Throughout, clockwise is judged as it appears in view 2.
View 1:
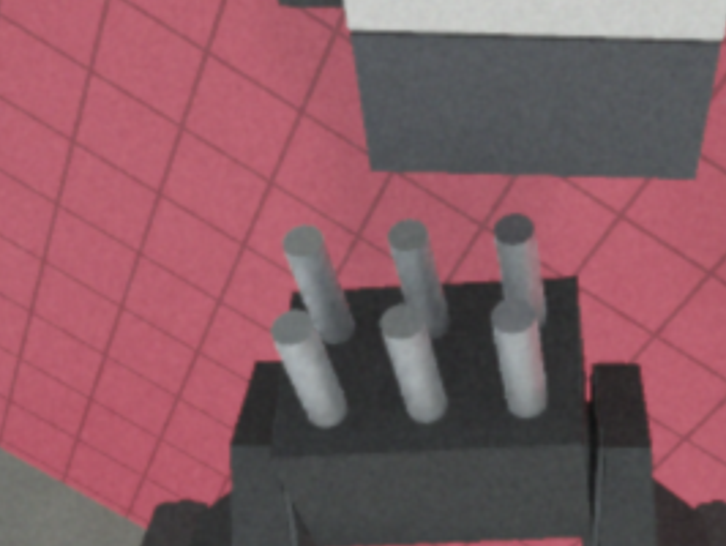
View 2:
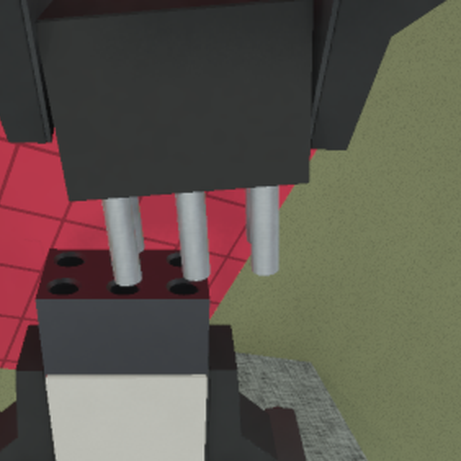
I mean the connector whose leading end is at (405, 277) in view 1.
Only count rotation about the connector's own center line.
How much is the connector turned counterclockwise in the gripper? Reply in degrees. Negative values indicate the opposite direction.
0.0
